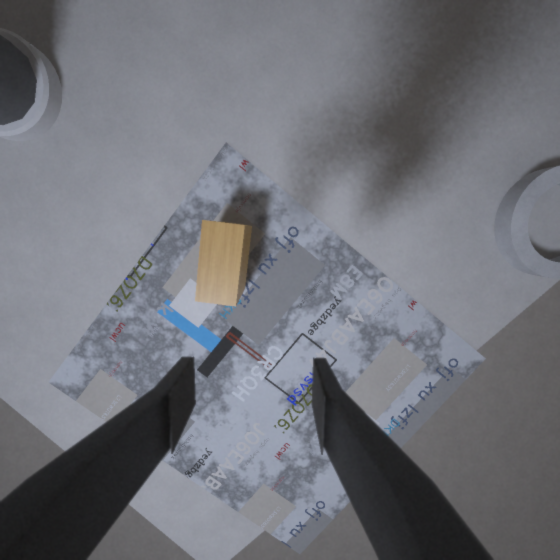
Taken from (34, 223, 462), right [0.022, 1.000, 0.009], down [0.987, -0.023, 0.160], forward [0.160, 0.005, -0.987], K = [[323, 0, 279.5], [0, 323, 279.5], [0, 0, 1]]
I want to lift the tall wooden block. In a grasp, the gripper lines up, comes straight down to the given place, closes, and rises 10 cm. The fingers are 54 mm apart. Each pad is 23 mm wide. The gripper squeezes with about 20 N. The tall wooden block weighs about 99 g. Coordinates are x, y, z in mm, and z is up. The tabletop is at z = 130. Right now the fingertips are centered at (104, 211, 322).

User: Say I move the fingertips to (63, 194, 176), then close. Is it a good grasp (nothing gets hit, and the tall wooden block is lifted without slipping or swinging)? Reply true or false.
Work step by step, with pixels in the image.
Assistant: Open fingertips: (215, 260) and (275, 260)
Their height above the table: 46 mm
Way in: a finger hits the tall wooden block at (207, 249).
Answer: false

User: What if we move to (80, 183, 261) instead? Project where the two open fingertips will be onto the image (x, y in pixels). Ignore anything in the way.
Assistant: (172, 301) and (257, 301)

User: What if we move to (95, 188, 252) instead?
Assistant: (185, 319) and (266, 320)

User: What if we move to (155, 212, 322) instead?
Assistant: (203, 479) and (314, 479)
